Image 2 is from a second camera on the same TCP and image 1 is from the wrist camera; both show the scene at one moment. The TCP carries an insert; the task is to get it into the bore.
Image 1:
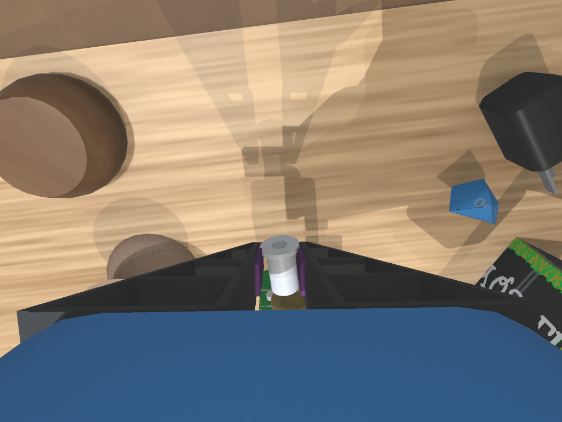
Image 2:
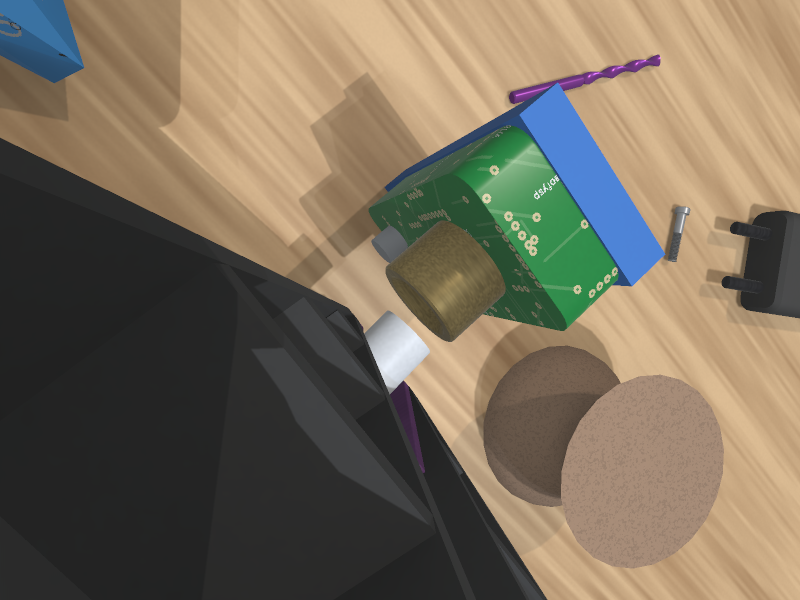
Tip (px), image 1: [285, 287]
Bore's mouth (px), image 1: [293, 297]
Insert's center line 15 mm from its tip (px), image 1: [281, 256]
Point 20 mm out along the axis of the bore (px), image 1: [291, 255]
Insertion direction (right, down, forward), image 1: [0.05, 0.91, 0.41]
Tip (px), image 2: [408, 331]
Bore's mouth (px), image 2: [417, 305]
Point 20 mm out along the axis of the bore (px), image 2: [335, 378]
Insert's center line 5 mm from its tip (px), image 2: [389, 350]
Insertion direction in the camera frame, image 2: [0.74, -0.65, 0.17]
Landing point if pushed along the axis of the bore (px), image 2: [424, 317]
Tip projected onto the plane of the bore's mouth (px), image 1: [285, 295]
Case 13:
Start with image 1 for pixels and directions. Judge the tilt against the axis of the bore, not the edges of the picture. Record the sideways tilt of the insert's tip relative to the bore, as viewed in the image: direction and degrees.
Right, 4°
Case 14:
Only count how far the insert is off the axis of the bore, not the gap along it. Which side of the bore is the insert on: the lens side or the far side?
the far side
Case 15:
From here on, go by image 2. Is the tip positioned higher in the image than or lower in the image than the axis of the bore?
Lower
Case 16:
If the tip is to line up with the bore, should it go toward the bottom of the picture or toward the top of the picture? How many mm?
Up, 2.5 mm
